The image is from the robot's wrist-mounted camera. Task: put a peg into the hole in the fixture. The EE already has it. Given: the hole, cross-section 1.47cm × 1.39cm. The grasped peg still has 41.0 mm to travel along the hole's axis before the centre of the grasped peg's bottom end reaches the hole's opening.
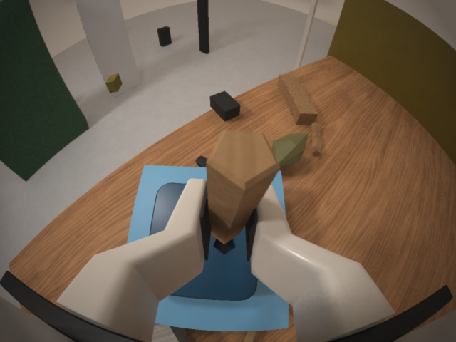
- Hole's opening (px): [224, 243]
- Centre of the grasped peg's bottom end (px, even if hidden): [224, 230]
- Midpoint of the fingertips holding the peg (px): [229, 204]
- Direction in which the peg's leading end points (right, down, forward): [-0.07, 0.50, 0.86]
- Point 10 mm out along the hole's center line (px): [224, 240]
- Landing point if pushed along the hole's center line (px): [223, 243]

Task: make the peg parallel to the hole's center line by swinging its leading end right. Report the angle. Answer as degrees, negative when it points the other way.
3
